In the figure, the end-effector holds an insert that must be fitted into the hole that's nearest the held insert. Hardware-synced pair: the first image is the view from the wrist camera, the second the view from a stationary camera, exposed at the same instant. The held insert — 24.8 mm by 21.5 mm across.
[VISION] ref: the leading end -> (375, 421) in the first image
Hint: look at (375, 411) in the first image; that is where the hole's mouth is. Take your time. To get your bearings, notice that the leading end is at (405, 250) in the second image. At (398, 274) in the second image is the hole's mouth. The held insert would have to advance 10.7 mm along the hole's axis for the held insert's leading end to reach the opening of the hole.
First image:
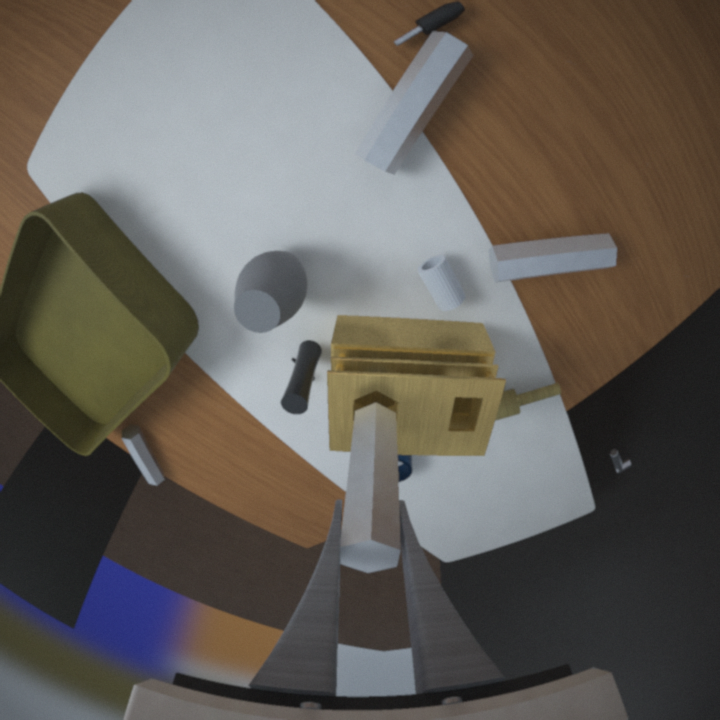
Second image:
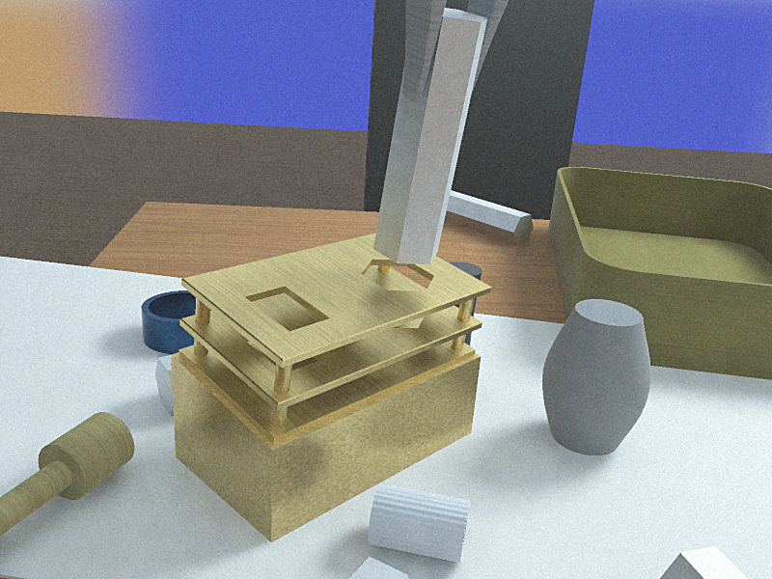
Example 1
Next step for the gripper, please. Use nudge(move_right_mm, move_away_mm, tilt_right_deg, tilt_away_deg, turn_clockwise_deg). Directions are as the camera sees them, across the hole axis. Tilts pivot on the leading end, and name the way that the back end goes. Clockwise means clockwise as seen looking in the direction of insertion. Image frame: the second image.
nudge(-1.1, 1.0, 0, 0, 0)
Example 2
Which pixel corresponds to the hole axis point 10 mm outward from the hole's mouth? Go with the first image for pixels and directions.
(374, 422)
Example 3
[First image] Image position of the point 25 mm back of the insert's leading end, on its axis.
(373, 452)
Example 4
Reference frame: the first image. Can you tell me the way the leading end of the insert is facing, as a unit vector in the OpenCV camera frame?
[0.06, -0.47, 0.88]
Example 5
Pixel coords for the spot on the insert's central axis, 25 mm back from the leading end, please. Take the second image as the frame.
(418, 186)
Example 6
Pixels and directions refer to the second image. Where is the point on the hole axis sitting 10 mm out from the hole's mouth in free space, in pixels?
(402, 250)
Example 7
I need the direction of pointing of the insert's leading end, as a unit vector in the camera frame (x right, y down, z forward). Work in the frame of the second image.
[-0.16, 0.87, 0.46]
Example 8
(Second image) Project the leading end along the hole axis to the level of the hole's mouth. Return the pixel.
(400, 276)
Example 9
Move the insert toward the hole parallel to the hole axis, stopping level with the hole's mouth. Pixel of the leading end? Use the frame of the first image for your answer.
(375, 409)
